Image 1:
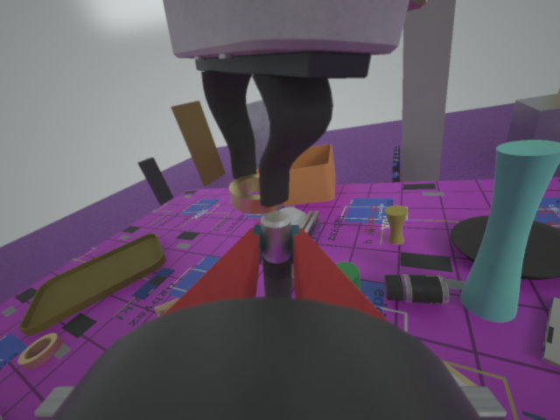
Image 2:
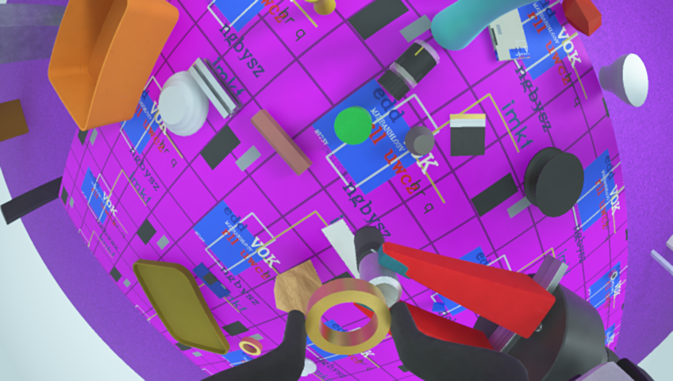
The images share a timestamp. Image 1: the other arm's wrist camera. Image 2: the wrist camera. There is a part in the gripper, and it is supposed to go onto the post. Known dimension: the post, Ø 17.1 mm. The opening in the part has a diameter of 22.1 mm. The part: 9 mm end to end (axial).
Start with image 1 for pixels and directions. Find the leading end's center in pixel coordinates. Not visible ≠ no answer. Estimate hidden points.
[258, 199]
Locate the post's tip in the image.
[275, 216]
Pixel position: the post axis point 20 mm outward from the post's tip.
[274, 183]
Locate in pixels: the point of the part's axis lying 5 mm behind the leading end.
[258, 192]
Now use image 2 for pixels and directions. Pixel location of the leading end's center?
[346, 311]
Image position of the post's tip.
[382, 296]
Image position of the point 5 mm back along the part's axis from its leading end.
[347, 318]
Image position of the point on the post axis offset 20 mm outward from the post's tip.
[389, 326]
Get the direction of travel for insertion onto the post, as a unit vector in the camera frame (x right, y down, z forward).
[0.04, -0.17, 0.99]
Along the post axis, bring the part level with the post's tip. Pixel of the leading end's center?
[346, 304]
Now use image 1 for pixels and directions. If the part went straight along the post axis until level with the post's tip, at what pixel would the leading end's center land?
[258, 207]
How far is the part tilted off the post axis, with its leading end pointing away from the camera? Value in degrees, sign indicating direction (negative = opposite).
3.3
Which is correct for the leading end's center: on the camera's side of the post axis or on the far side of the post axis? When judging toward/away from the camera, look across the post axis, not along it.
Far side
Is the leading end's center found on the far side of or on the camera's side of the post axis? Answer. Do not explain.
Far side
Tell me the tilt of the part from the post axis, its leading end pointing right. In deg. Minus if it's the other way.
-1.3
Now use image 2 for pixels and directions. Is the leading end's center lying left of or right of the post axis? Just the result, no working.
Left
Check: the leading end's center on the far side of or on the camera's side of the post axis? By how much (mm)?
Far side, 2 mm
